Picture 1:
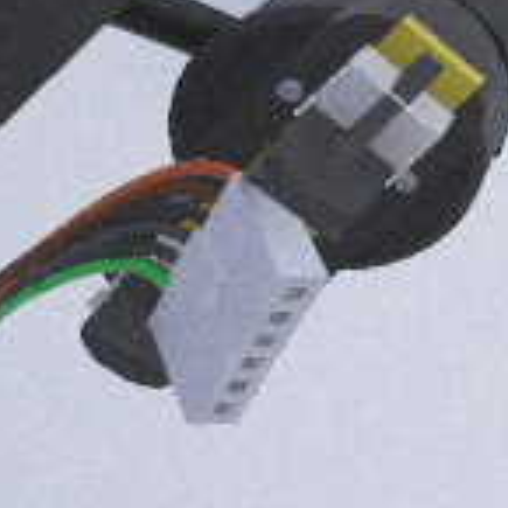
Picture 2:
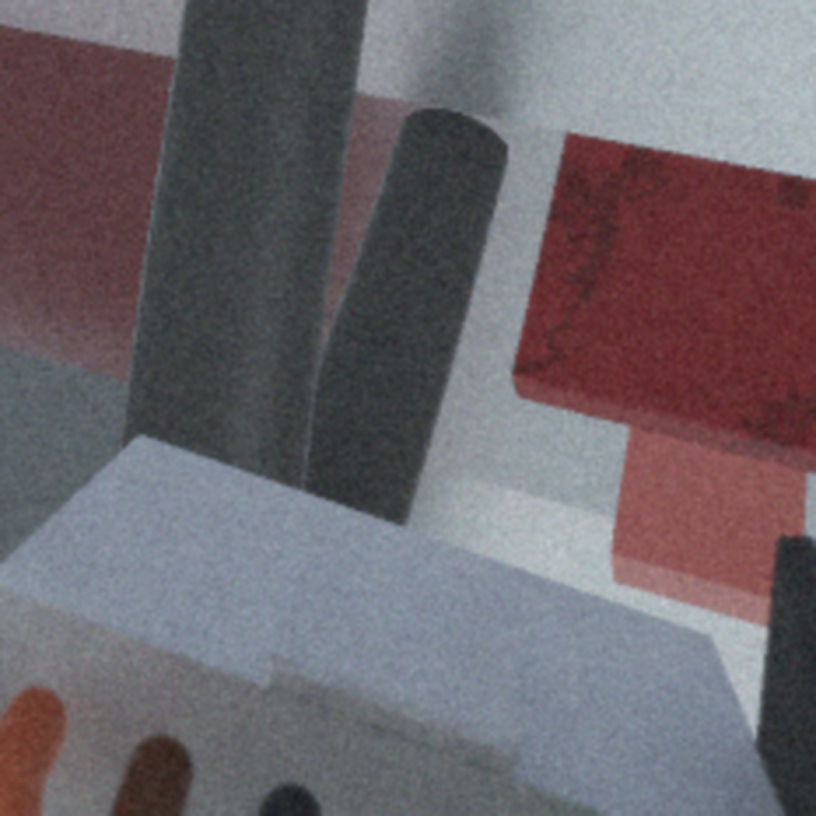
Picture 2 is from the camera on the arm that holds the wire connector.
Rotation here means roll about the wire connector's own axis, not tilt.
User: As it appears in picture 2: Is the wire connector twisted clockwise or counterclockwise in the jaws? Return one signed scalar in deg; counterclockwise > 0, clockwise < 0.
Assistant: -17

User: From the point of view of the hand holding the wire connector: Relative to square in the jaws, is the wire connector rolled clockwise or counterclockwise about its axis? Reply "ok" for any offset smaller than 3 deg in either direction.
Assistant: clockwise
